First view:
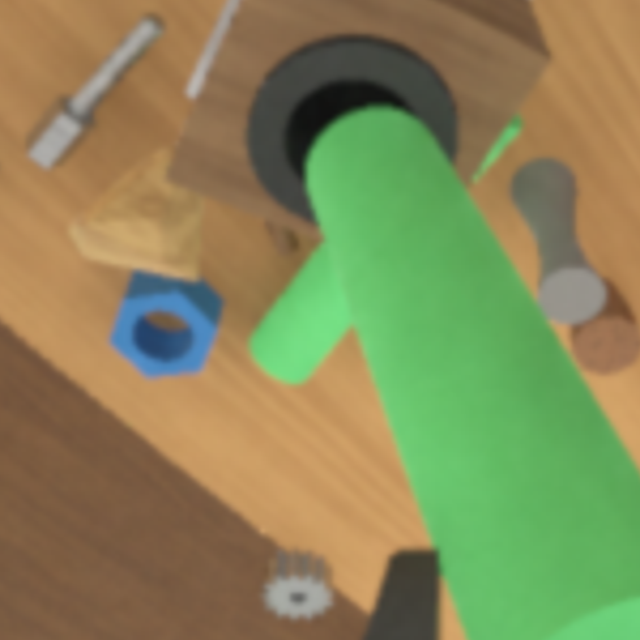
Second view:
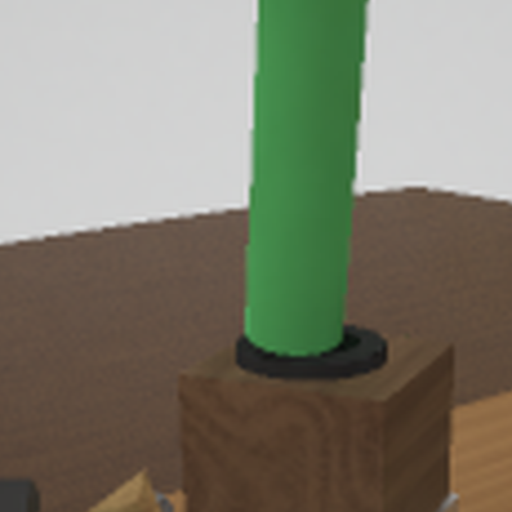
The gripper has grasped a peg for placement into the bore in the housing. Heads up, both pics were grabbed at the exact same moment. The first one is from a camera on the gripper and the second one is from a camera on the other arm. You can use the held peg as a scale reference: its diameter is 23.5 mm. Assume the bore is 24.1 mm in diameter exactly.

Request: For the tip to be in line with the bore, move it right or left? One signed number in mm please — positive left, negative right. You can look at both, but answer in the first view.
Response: 4.0
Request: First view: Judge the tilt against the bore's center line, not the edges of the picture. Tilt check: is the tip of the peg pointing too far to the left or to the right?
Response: left
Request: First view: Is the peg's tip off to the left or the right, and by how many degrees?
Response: The left, 12°
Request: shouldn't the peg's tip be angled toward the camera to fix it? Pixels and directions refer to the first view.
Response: yes
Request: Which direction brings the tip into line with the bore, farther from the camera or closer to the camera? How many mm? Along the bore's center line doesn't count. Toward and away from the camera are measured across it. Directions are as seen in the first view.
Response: Closer, 4.1 mm
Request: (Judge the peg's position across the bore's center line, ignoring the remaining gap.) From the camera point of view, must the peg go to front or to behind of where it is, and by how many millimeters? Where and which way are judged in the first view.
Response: To front, 4.1 mm
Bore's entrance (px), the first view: (352, 141)
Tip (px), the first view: (373, 171)
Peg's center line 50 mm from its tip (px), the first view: (446, 323)
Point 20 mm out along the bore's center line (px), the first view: (348, 196)
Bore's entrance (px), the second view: (311, 341)
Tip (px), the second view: (293, 332)
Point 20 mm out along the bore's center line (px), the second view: (310, 260)
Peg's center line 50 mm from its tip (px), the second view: (305, 132)
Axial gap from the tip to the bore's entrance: 3.3 mm
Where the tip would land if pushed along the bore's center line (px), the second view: (294, 345)
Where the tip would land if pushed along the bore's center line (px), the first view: (373, 162)
